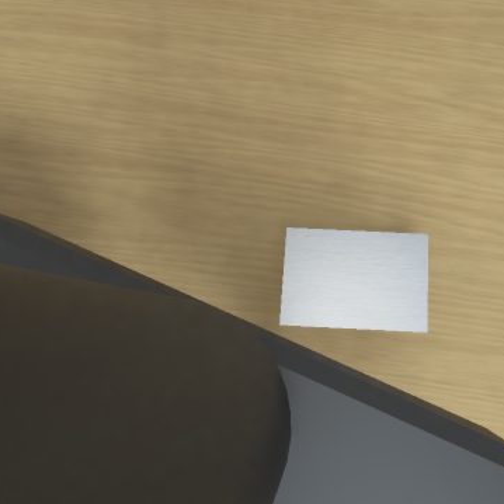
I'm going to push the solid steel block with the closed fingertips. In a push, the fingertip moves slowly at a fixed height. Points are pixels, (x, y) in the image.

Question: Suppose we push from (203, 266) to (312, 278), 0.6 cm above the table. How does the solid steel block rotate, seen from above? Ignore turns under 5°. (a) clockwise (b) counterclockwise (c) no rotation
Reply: c

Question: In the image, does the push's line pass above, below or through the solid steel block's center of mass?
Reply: Through it

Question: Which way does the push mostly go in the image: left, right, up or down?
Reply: right
